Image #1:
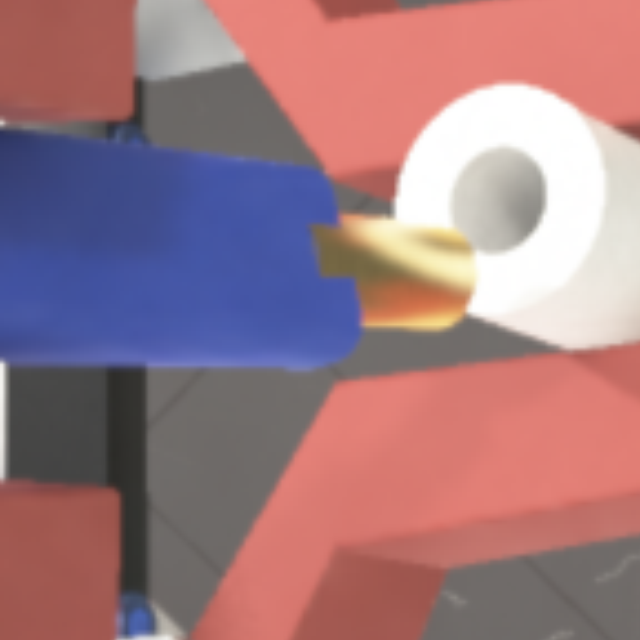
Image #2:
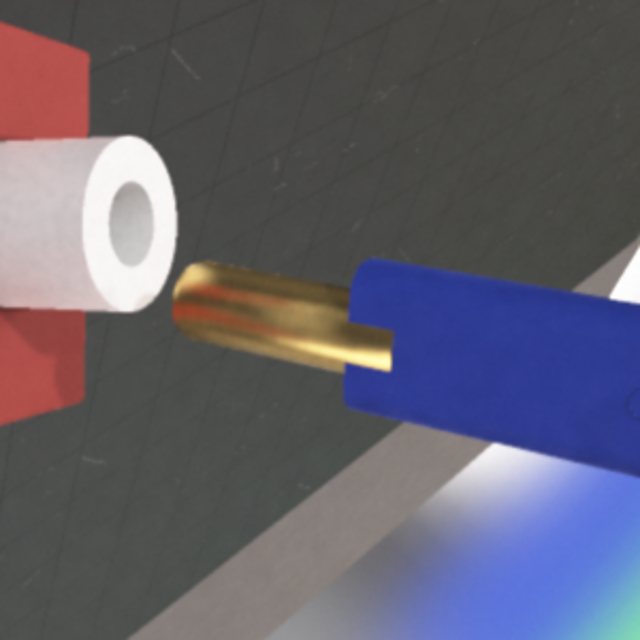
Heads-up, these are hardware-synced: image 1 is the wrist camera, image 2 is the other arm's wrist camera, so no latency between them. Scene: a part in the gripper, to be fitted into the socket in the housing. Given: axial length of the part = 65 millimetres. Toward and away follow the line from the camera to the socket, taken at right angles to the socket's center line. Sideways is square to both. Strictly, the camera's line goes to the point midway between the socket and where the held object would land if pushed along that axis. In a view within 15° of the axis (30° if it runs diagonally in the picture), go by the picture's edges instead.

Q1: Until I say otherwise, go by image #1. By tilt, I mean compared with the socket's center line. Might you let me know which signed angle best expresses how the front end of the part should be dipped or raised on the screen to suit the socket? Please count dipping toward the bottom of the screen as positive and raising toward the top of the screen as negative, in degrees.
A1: +8°

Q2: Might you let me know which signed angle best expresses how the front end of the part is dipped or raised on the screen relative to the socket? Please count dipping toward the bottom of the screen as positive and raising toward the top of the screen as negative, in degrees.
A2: -8°

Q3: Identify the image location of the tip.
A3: (439, 276)

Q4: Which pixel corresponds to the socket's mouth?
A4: (497, 200)

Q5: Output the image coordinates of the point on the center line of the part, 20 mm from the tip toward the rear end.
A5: (217, 260)

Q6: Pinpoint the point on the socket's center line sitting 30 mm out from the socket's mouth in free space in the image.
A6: (177, 57)

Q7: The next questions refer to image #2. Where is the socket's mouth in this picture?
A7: (132, 224)

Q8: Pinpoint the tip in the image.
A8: (191, 298)

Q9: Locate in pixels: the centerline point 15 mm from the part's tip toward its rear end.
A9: (399, 341)

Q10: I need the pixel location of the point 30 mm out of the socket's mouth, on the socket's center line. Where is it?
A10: (571, 224)

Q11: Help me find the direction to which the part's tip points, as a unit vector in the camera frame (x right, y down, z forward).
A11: [-0.84, -0.14, 0.52]

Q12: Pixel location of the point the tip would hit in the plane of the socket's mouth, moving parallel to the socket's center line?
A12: (125, 296)

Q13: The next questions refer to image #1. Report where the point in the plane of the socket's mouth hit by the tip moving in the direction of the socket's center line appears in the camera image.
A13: (487, 294)

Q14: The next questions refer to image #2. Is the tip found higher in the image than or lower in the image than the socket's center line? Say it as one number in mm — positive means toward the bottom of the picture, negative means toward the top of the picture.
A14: 5
